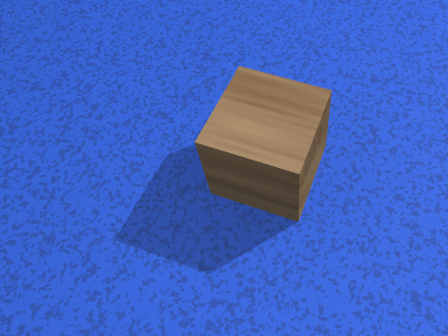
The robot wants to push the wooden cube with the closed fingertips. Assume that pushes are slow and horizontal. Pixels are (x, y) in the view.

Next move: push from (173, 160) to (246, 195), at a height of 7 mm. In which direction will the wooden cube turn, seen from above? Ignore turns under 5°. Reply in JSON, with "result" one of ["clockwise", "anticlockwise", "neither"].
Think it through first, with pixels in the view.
In the view, it goes mostly right.
The center of mass is at (268, 143). Projected to the push's height, it's at (270, 159).
The push's line passes below the center of mass.
Pushing right, below the center of mass, turns it counterclockwise.
Answer: {"result": "anticlockwise"}
